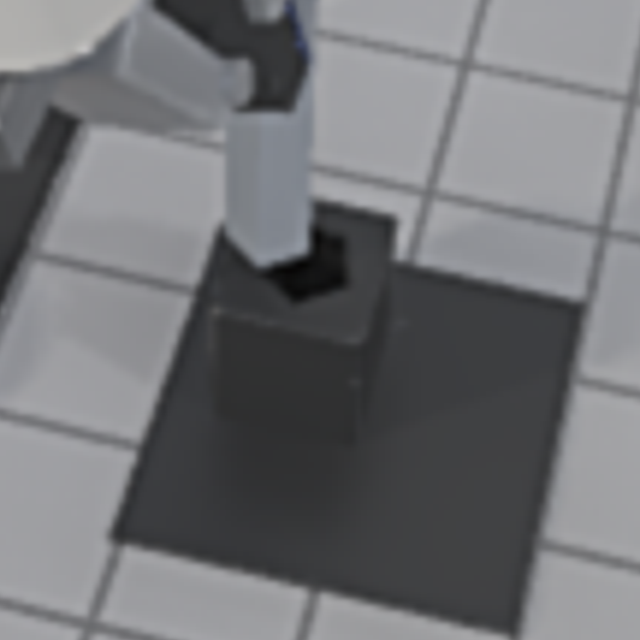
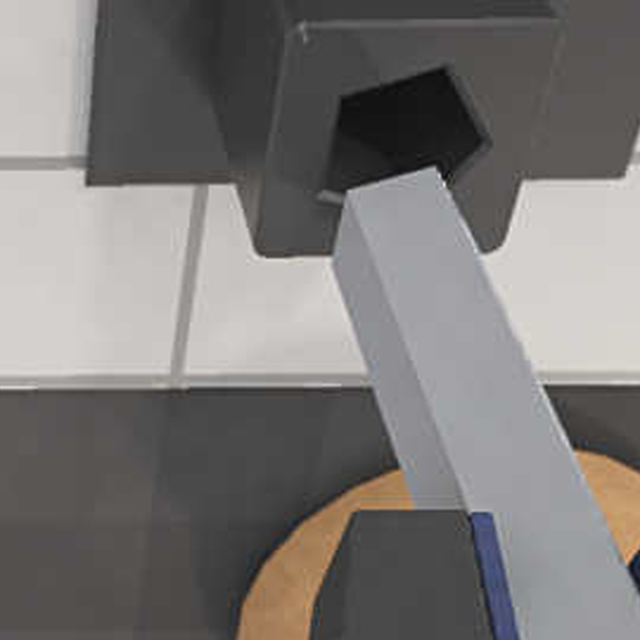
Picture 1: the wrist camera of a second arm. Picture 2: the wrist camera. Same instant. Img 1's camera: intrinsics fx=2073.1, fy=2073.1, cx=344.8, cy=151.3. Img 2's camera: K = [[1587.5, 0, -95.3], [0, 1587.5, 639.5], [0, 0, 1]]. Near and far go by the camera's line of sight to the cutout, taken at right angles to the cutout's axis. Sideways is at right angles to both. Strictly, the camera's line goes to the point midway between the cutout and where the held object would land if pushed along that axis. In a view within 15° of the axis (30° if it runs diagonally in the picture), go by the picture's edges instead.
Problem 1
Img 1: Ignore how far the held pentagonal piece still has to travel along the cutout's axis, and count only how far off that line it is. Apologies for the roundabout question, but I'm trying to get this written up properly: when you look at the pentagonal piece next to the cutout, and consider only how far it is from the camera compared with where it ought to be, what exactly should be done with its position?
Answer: Move it closer to the camera
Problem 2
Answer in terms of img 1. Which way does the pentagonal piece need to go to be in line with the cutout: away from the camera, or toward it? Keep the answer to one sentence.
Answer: It needs to go toward the camera.
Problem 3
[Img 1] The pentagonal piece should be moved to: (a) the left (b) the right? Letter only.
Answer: b
